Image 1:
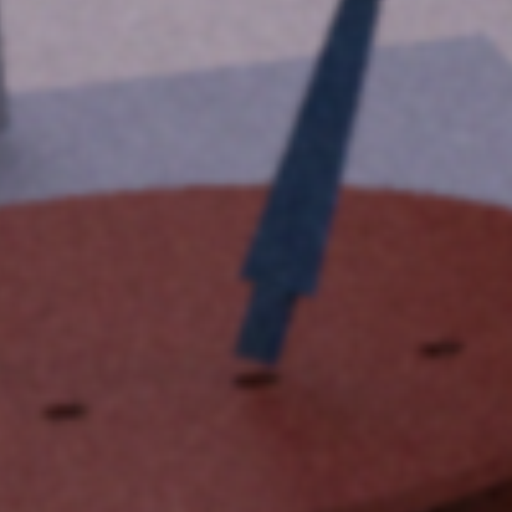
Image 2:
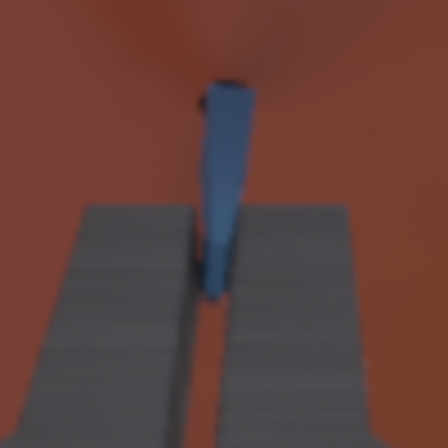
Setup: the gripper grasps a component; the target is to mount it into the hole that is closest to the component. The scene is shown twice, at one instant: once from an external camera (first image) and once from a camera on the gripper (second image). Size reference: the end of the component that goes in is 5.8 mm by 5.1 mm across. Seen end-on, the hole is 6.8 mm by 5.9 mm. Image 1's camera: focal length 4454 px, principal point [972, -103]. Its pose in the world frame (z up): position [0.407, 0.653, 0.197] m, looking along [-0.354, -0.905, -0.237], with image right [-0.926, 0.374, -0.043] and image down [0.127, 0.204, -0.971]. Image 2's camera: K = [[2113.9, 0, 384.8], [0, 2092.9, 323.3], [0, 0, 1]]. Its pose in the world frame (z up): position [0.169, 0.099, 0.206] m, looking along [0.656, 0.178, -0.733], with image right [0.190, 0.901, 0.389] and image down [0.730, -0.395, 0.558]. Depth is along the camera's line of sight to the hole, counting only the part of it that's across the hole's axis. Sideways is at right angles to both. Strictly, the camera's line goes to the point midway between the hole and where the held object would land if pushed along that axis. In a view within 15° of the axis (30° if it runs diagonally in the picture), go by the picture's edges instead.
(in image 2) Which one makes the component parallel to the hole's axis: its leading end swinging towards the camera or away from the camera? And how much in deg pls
Towards, 28°

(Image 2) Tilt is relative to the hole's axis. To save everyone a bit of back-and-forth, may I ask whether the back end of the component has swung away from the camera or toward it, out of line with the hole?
Toward

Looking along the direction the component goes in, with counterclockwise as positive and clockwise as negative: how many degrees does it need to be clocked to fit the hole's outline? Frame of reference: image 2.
24°

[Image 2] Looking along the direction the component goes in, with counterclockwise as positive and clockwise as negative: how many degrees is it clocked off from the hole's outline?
-24°

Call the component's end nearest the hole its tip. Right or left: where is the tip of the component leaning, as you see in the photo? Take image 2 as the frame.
right

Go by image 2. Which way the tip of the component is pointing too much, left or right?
It points too much to the right.

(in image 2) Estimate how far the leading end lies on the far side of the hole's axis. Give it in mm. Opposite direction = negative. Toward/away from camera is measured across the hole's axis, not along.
-0.2

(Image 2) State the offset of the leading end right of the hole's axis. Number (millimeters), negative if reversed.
-0.2
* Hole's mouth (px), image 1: [255, 380]
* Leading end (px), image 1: [254, 362]
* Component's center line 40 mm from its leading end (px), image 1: [346, 51]
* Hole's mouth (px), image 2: [224, 103]
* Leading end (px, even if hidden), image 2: [229, 113]
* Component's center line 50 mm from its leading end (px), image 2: [220, 215]
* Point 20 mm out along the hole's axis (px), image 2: [288, 194]
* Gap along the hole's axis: 2.3 mm
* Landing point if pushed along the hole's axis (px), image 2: [222, 103]
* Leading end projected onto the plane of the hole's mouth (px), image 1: [256, 379]
